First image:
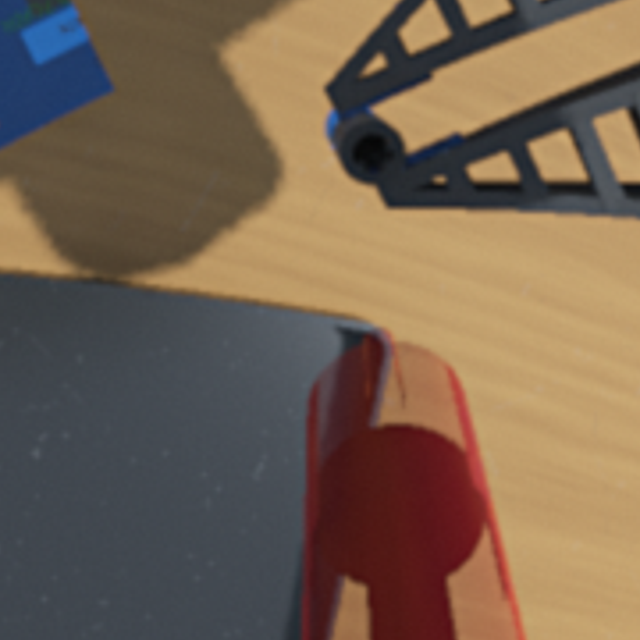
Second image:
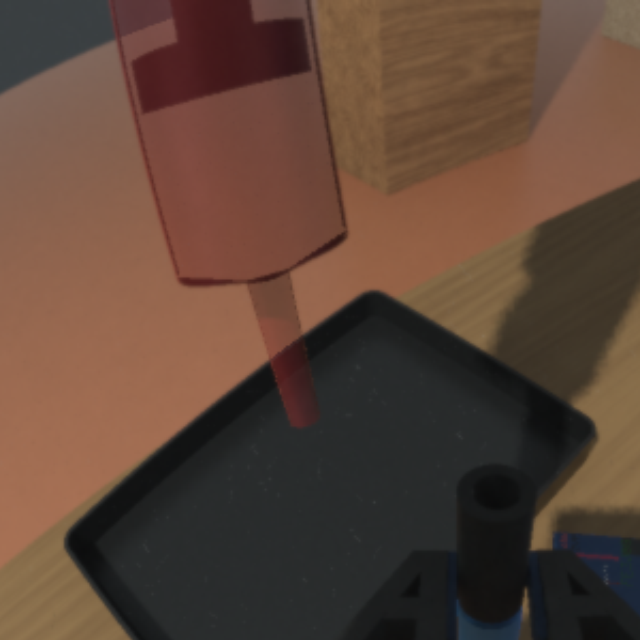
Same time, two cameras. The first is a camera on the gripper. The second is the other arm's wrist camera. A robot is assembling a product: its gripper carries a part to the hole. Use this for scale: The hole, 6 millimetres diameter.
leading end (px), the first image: (378, 339)
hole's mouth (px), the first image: (373, 153)
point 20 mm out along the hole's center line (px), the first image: (387, 170)
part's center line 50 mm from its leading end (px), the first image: (400, 527)
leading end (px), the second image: (305, 418)
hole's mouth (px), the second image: (496, 491)
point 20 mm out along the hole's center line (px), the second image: (503, 350)
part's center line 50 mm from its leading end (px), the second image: (216, 35)
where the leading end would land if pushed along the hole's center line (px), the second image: (308, 431)
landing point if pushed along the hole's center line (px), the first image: (377, 334)
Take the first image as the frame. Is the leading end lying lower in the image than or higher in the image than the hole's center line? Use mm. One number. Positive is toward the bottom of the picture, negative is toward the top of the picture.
27.8
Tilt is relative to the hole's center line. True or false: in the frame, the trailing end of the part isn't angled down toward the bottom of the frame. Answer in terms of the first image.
False
